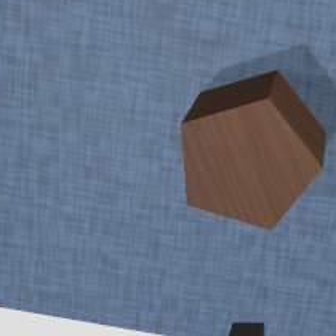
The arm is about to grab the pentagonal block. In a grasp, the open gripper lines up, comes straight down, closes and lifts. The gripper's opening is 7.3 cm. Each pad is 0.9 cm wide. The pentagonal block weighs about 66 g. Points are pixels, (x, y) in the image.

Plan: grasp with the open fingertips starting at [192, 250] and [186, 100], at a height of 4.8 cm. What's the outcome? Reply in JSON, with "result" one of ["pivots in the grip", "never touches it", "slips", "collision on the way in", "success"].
{"result": "never touches it"}
